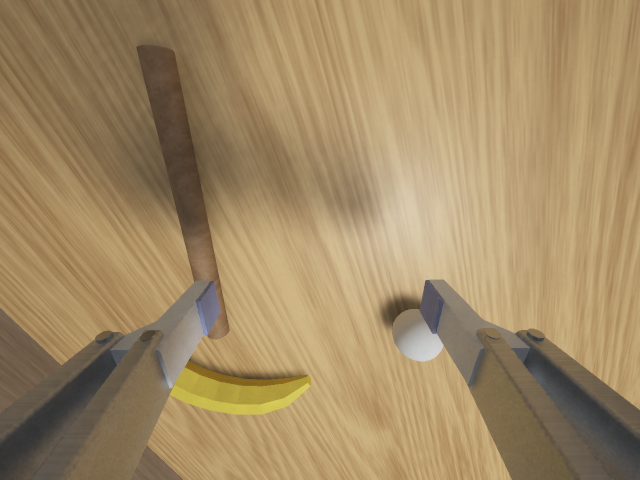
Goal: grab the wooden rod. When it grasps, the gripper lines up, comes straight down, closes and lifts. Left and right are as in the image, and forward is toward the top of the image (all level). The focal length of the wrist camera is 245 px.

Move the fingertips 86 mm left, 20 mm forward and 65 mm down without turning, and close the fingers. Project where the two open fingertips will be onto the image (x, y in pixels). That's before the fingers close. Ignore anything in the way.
(127, 218) and (272, 218)

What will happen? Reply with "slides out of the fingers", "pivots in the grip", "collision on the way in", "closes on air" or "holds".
holds

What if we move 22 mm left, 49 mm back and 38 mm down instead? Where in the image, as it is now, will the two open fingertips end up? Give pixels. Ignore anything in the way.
(218, 320) and (360, 319)

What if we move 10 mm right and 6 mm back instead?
(238, 305) and (439, 304)

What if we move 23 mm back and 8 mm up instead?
(218, 343) and (420, 342)

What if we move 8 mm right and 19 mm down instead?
(243, 277) and (422, 276)
